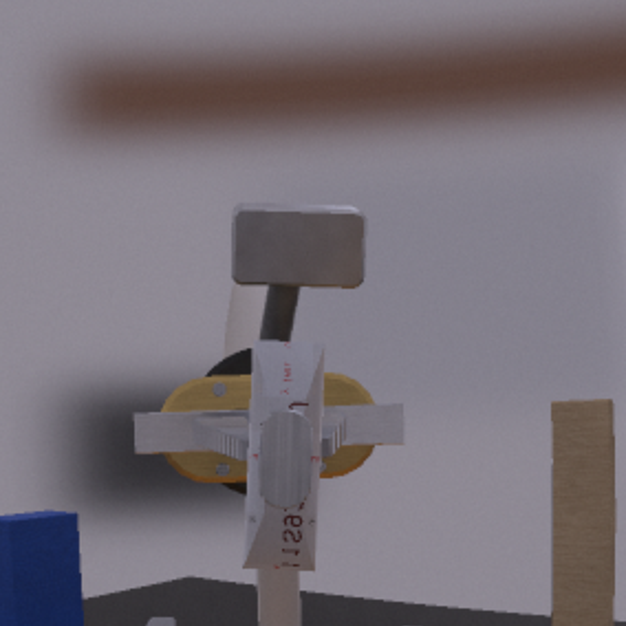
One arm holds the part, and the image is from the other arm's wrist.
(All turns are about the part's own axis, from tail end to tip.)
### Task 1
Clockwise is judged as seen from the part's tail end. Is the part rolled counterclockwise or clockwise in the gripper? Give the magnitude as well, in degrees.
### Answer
counterclockwise, 5 deg
